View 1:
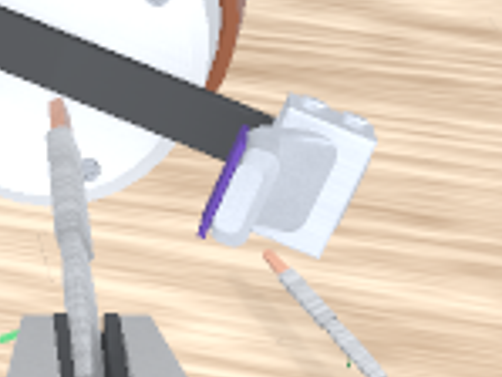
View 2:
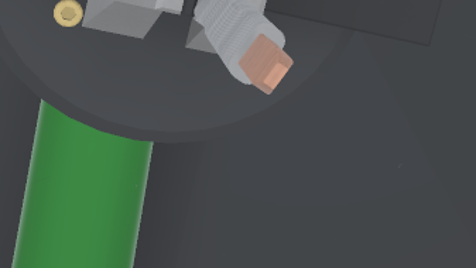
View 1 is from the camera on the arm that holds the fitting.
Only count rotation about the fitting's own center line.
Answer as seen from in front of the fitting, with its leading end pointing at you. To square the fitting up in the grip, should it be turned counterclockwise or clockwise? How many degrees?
23° counterclockwise
